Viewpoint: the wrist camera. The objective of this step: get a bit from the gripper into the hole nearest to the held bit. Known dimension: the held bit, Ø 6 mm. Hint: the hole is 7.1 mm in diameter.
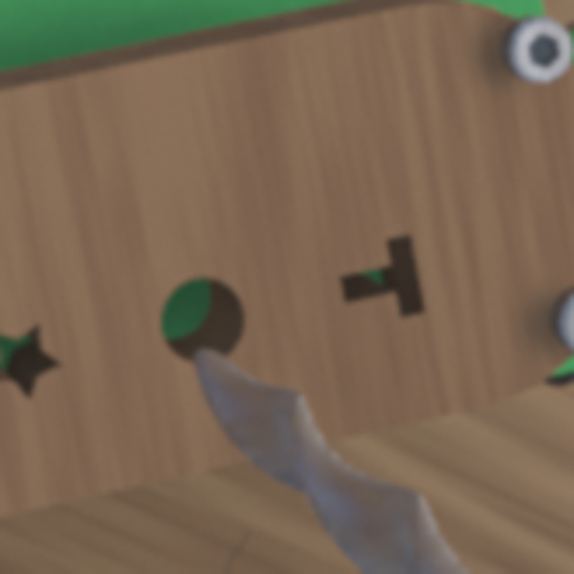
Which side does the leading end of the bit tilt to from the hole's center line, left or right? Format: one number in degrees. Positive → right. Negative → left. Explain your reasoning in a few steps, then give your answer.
Leading end at (223, 379)
20 mm back along its center line: (362, 506)
If it were straight, that would be at (367, 491)
The difference has a component of 5.2 px left
At about 15.12 px/mm, that's 5.2 / 15.12 = 0.3 mm
Its back end leans asin(0.3 / 20) = 1° that way, so its leading end points right
=> 1

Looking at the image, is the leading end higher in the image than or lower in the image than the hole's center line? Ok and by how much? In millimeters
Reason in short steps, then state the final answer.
Leading end at (223, 379), hole at (202, 320)
Gap along the axis ≈ 11.6 mm
Pushed straight in, it lands at (157, 328)
Its miss has a component of 6.0 px down in the image
Scale that way ≈ 12.26 px/mm
Offset = 6.0 / 12.26 = 0.5 mm
=> 0.5 mm lower

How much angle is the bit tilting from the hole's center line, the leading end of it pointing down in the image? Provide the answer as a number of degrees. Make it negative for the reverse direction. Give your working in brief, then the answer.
Leading end at (223, 379)
20 mm back along its center line: (362, 506)
If it were straight, that would be at (367, 491)
The difference has a component of 14.4 px down in the image
At about 15.76 px/mm, that's 14.4 / 15.76 = 0.9 mm
Its back end leans asin(0.9 / 20) = 3° that way, so its leading end points up in the image
=> -3
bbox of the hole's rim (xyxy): [160, 277, 244, 364]
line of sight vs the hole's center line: 30°
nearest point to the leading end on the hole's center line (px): (272, 371)
